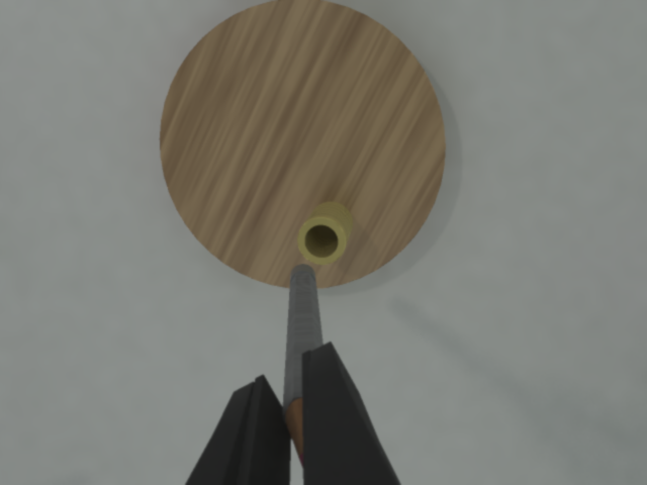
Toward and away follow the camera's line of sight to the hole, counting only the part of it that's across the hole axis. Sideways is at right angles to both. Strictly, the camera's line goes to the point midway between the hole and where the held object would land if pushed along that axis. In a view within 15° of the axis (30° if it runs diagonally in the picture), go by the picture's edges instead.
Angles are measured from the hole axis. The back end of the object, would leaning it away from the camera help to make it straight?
Yes

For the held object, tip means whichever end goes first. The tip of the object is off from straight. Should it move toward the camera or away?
toward

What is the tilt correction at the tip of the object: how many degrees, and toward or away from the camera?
9° toward the camera

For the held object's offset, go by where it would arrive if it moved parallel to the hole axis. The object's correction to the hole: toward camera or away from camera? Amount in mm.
Toward camera, 4.3 mm.

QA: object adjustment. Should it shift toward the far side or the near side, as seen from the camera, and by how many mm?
Near side, 4.3 mm

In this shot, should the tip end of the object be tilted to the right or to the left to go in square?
It should be tilted to the right.

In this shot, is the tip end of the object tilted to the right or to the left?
It's tilted to the left.
